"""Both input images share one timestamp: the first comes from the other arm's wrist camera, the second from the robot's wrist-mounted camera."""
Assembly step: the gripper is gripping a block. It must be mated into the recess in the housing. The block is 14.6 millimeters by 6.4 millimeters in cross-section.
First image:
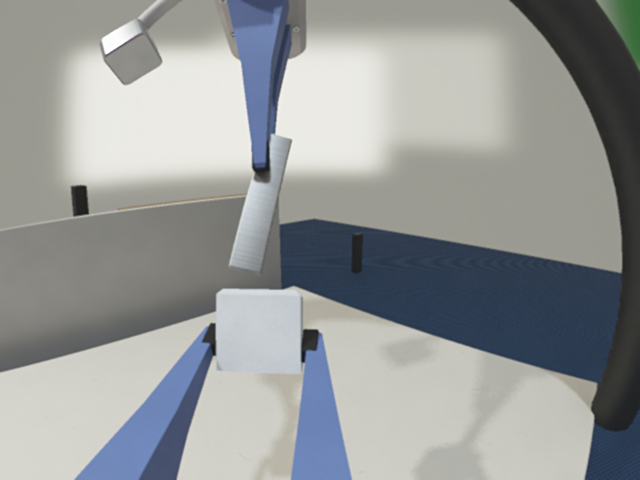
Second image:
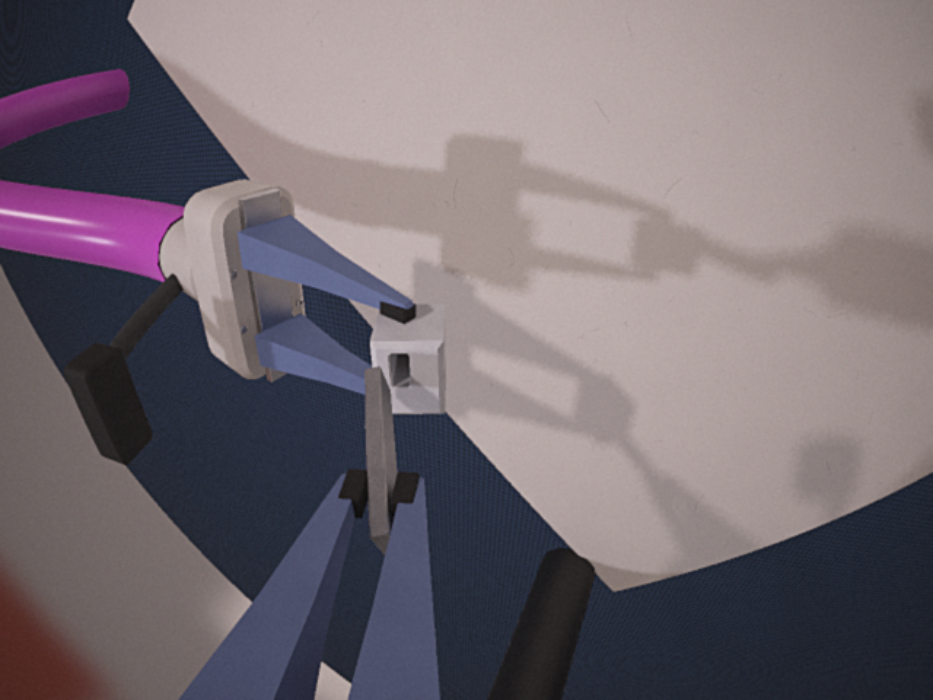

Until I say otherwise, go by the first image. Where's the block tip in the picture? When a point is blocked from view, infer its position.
(244,271)
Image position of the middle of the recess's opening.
(250,290)
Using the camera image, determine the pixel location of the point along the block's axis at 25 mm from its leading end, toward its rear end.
(257,218)
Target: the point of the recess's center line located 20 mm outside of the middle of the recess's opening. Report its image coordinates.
(251,247)
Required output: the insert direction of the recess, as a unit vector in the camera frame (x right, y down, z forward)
[0.01, 0.98, -0.20]
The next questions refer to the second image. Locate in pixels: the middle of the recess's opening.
(400,371)
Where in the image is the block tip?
(378,380)
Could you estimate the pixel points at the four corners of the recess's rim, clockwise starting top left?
(389,354), (408,354), (411,387), (392,387)
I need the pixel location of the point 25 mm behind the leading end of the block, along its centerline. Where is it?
(380,429)
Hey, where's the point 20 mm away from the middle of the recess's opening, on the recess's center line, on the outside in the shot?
(395,401)
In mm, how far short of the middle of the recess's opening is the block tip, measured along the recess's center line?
8 mm
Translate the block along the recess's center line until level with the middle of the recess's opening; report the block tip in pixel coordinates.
(380,369)
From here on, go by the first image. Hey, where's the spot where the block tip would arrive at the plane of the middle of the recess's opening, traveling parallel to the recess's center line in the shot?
(244,289)
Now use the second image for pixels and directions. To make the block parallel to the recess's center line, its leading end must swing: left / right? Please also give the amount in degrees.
10° right
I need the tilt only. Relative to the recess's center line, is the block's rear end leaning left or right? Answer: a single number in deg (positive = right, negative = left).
+10
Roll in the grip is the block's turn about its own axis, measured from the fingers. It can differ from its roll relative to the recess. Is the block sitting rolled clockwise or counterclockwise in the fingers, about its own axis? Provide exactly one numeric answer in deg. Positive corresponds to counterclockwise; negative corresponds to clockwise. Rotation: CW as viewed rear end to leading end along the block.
+11
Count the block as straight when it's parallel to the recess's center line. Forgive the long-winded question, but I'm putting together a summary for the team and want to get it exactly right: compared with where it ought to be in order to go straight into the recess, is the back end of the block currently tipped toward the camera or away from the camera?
Away
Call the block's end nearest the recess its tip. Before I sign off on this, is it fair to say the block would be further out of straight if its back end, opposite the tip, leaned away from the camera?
Yes
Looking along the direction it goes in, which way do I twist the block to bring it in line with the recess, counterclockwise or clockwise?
Twist it 12° clockwise.
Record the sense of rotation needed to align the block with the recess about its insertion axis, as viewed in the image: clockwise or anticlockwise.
clockwise
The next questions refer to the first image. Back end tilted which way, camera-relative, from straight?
Away from the camera.
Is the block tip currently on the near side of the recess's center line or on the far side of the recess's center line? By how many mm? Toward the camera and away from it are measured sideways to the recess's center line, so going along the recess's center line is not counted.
8 mm to the near side
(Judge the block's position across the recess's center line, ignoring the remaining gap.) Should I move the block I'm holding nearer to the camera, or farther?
I should move it farther.
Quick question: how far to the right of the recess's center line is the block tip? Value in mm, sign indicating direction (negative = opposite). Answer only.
-3
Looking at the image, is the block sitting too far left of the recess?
Yes
